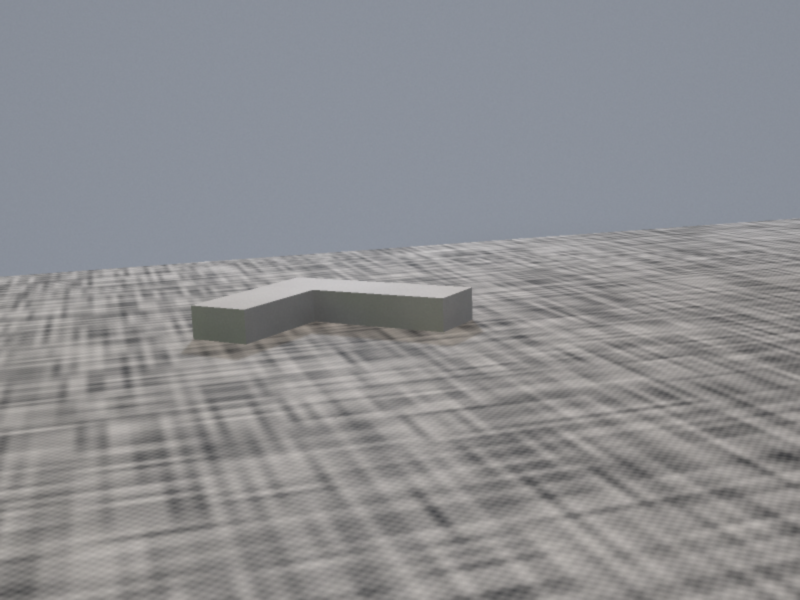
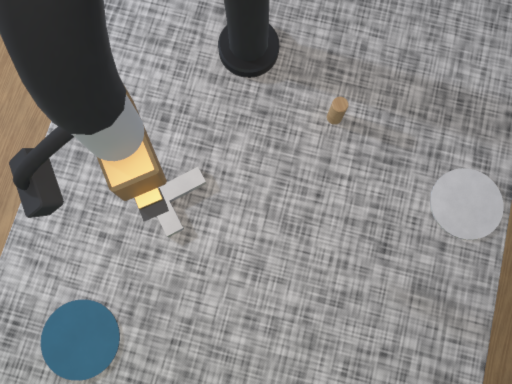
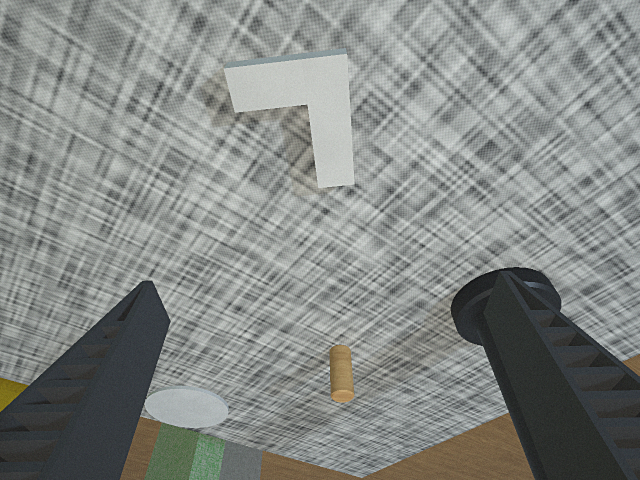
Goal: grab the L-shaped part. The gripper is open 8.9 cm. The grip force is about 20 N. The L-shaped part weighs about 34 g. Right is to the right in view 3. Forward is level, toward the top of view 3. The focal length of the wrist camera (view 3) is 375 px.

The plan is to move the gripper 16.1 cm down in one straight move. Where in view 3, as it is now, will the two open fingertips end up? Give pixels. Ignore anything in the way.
[246, 96] and [394, 91]

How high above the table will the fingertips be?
-0.1 cm

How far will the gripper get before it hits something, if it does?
About 14.9 cm
